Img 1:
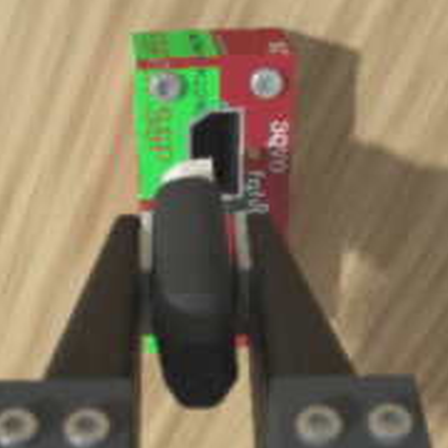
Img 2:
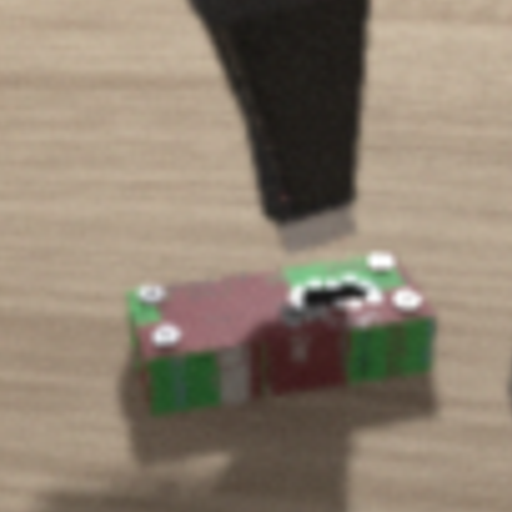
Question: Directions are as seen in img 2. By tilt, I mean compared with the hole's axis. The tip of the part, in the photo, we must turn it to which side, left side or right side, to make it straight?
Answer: left
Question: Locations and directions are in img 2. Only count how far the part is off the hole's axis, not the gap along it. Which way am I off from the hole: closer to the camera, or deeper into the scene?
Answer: Deeper into the scene.
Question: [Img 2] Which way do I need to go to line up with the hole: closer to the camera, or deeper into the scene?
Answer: Closer to the camera.
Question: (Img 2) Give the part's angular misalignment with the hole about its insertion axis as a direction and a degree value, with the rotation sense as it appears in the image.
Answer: anticlockwise 7 deg
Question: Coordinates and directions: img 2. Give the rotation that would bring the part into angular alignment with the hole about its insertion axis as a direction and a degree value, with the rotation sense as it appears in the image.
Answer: clockwise 7 deg
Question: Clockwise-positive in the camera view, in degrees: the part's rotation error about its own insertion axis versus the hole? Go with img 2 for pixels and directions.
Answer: -7°
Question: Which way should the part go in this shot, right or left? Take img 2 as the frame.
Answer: It should go right.
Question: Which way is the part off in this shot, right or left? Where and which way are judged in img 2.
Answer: It's off to the left.
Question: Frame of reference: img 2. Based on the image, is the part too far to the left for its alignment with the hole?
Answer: Yes
